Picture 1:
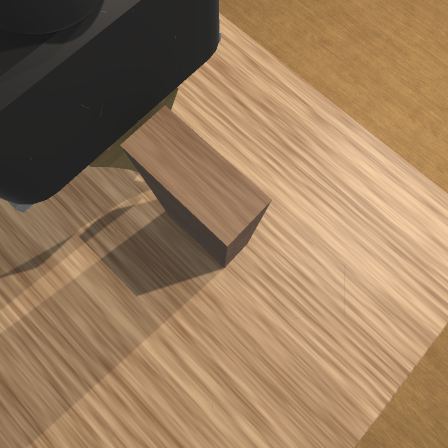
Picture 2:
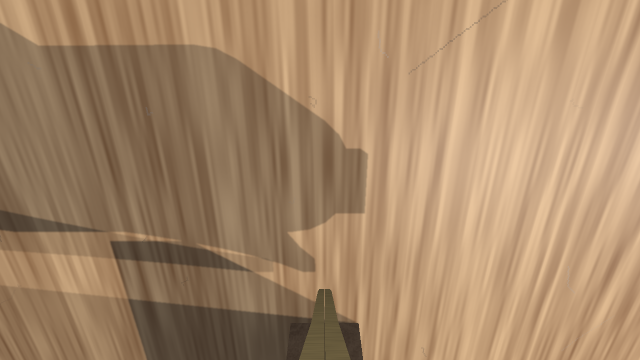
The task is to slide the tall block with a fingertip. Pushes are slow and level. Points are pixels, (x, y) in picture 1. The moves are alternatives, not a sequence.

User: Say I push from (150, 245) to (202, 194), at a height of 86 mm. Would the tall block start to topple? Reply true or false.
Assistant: true

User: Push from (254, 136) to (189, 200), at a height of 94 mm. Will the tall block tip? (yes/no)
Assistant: yes
